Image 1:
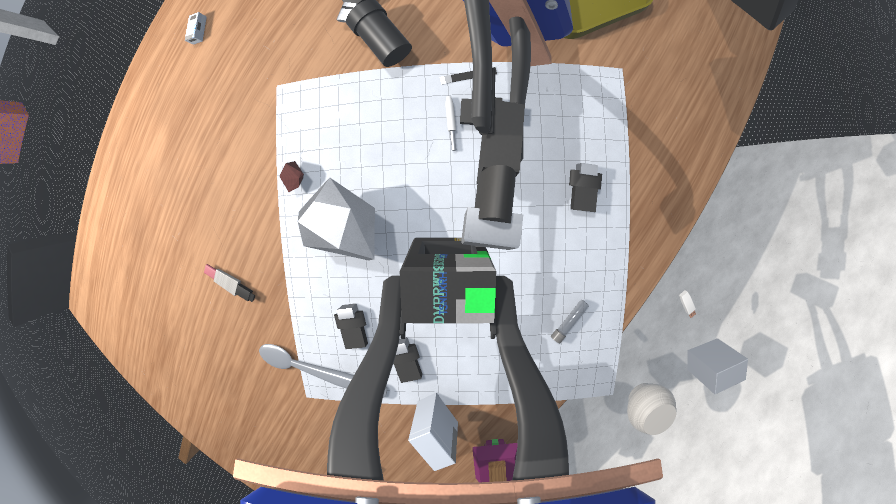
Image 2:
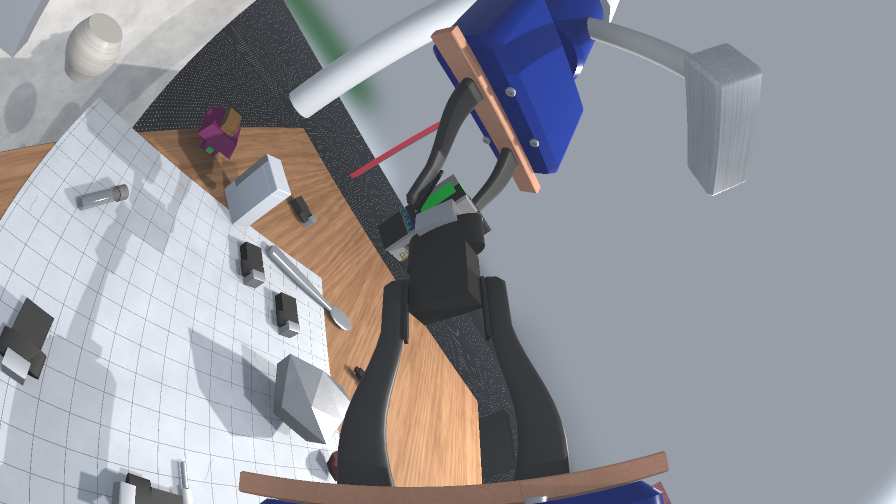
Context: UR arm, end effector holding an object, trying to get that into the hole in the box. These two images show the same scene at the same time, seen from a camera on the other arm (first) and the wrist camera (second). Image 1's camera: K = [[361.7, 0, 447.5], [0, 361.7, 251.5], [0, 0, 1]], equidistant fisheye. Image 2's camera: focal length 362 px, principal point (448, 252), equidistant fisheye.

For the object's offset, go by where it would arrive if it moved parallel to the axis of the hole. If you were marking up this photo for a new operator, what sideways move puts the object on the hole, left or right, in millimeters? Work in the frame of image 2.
Left, 8.6 mm
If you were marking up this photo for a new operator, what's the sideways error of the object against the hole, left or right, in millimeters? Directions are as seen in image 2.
Right, 8.6 mm
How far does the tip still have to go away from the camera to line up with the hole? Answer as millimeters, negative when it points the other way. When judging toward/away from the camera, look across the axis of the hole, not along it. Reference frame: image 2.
14.1
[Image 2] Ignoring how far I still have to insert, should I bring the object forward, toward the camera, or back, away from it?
I should bring it back.
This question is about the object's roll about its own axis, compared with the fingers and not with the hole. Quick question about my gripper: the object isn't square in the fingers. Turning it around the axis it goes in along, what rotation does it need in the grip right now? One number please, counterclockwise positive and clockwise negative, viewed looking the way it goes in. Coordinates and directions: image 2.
-28°
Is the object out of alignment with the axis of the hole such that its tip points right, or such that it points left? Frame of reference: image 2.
Right
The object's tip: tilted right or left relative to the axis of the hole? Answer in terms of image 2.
Right
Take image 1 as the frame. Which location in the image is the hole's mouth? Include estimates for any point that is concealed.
(447, 247)
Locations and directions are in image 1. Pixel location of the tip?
(488, 246)
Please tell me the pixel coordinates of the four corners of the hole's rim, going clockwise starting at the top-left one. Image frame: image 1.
(424, 241), (471, 241), (474, 253), (421, 253)
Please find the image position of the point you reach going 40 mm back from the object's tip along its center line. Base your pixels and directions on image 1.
(501, 119)
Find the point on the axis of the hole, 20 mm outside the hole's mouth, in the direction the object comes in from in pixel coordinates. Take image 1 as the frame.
(447, 185)
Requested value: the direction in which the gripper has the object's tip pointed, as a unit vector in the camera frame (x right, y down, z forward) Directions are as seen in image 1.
[-0.12, 0.99, -0.03]
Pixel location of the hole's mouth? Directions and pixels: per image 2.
(432, 246)
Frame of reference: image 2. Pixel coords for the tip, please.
(444, 219)
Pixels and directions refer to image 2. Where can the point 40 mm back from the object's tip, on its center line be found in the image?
(445, 306)
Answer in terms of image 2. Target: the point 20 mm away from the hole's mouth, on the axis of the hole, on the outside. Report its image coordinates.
(447, 281)
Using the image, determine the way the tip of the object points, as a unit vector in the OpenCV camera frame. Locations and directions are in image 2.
[-0.01, -0.73, 0.68]
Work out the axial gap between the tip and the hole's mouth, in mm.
3.1 mm
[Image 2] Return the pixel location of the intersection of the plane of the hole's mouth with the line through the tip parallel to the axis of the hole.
(441, 214)
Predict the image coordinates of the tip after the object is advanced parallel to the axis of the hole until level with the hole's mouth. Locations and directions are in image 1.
(488, 256)
